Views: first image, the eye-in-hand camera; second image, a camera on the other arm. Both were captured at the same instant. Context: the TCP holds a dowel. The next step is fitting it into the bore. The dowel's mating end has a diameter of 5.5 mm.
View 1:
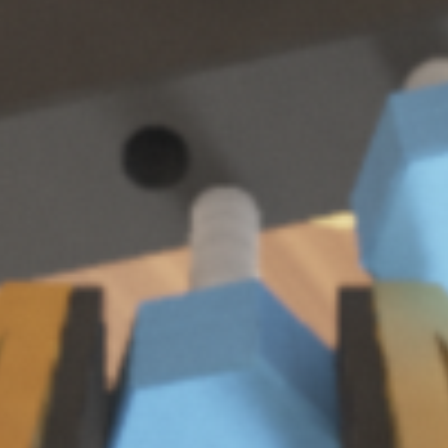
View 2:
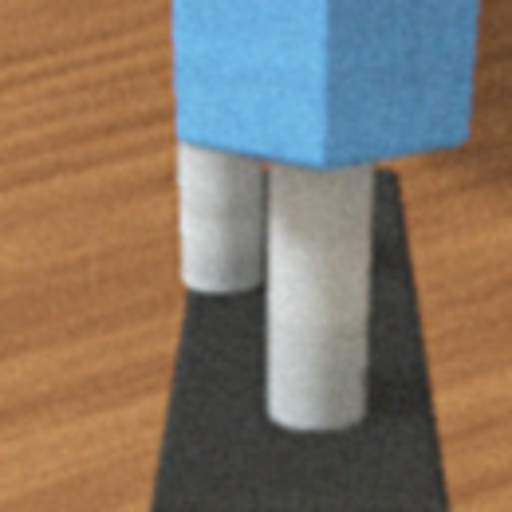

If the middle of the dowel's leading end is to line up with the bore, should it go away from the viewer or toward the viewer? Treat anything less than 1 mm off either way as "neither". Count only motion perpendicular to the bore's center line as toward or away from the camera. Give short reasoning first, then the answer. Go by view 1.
View 1: tip at [224, 217], bore at [155, 158]
View 2: tip at [223, 276], bore at [315, 255]
Let g be the gap along the axis, d the offset away from view 1's camera, and s the offset to the right in view 1
s ≈ 6.1 mm
In view 1 it looks 4.2 mm out along the axis: 0.38 g + 0.93 d - 0.05 s = 4.2
In view 2 it looks -1.5 mm out along the axis: 0.93 g + 0.1 d - 0.35 s = -1.5
Solving: g = 0.2 mm, d = 4.8 mm
Answer: toward
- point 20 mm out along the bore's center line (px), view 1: [142, 262]
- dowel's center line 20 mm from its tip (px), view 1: [222, 327]
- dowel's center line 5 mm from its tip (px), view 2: [221, 206]
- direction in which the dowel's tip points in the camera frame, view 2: [0.00, 0.81, 0.58]
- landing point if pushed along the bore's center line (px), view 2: [223, 278]
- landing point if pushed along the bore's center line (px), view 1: [224, 216]
